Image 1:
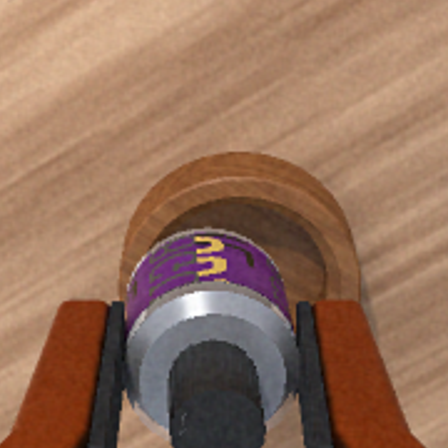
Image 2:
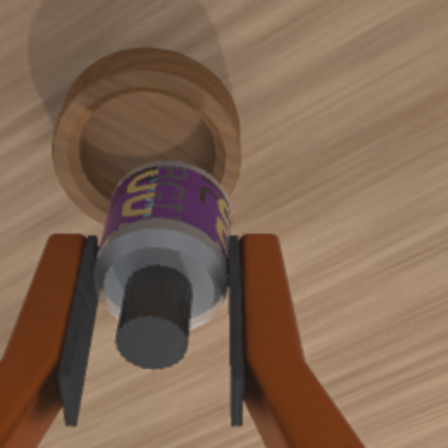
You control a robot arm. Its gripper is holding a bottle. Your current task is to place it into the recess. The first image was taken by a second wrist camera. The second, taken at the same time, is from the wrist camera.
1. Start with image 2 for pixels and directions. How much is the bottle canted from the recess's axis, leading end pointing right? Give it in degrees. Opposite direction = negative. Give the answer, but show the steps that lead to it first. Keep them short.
Leading end at (171, 206)
30 mm back along its center line: (155, 317)
If it were straight, that would be at (163, 313)
The difference has a component of 7.8 px left
At about 6.65 px/mm, that's 7.8 / 6.65 = 1.2 mm
Its rear end leans asin(1.2 / 30) = 2° that way, so its leading end points right
Final answer: +2
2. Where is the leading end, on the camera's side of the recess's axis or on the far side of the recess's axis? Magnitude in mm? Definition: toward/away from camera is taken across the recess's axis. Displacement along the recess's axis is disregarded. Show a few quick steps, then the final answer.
Image 2: leading end at (171, 206), recess at (146, 159)
Image 1: leading end at (205, 296), recess at (239, 291)
Let g be the gap along the axis, d the offset away from image 2's camera, and s the offset to the right in image 2
s ≈ 5.4 mm
In image 2 it looks 7.6 mm out along the axis: 0.5 g + 0.87 d - 0.03 s = 7.6
In image 1 it looks 0.4 mm out along the axis: 0.43 g - 0.89 d - 0.16 s = 0.4
Solving: g = 9.8 mm, d = 3.3 mm
Final answer: Far side, 3.3 mm
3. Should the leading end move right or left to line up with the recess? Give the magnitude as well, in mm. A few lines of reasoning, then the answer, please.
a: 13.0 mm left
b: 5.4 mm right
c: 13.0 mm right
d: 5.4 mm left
Leading end at (171, 206), recess at (146, 159)
Gap along the axis ≈ 9.8 mm
Pushed straight in, it lands at (174, 178)
Its miss has a component of 29.1 px right
Scale that way ≈ 5.41 px/mm
Offset = 29.1 / 5.41 = 5.4 mm
Final answer: d
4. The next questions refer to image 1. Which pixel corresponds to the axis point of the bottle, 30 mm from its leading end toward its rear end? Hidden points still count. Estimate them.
(215, 405)
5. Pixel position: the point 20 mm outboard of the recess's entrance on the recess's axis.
(243, 358)
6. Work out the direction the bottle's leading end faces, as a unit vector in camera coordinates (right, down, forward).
[-0.04, -0.32, 0.95]
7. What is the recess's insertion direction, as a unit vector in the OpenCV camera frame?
[0.00, -0.34, 0.94]
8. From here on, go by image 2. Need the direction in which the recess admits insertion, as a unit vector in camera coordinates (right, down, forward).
[0.00, -0.60, 0.80]
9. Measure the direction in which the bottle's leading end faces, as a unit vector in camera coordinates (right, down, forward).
[0.04, -0.61, 0.79]
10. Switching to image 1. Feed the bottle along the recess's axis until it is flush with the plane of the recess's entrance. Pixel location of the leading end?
(205, 266)
